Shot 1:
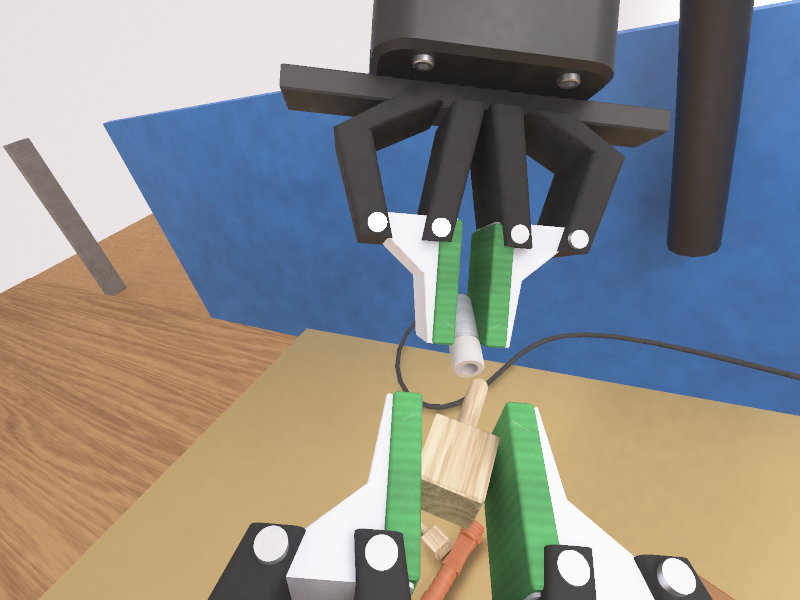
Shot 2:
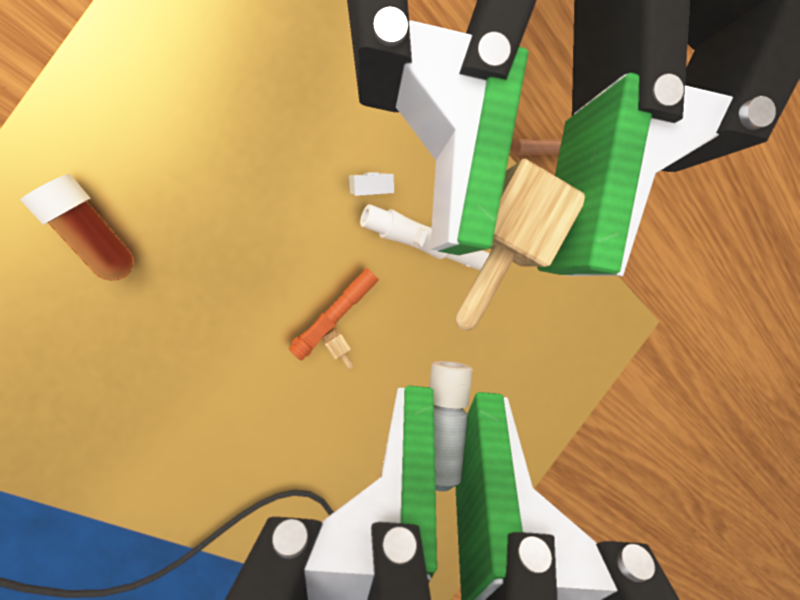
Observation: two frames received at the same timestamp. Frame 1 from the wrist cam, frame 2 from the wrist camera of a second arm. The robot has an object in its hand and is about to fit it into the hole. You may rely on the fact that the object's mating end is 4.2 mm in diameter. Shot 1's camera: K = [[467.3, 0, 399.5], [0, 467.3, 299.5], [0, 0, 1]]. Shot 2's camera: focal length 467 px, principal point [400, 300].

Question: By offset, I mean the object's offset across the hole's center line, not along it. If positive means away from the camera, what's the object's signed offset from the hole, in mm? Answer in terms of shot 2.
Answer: -6.0 mm
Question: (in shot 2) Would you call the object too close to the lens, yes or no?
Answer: Yes
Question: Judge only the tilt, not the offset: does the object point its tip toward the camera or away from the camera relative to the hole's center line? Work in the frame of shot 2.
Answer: toward
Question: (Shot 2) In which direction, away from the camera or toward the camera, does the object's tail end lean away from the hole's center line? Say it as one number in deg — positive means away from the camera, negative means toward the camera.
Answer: 4.1
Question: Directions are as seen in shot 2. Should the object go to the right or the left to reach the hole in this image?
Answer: The left
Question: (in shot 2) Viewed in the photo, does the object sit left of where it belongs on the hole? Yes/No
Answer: No
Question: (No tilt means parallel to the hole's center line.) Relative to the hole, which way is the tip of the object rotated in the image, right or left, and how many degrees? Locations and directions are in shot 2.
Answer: Left, 22.9 degrees
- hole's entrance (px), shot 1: [468, 369]
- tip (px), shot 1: [480, 380]
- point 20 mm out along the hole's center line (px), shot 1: [482, 445]
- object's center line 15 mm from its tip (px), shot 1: [463, 436]
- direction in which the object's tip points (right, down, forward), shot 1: [0.35, -0.63, 0.70]
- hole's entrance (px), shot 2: [452, 364]
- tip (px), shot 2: [461, 329]
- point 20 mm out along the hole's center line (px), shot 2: [462, 261]
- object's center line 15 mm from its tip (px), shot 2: [502, 255]
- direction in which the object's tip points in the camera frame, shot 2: [-0.48, 0.88, 0.02]
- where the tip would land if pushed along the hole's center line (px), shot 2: [457, 370]
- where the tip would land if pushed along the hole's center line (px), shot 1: [475, 353]
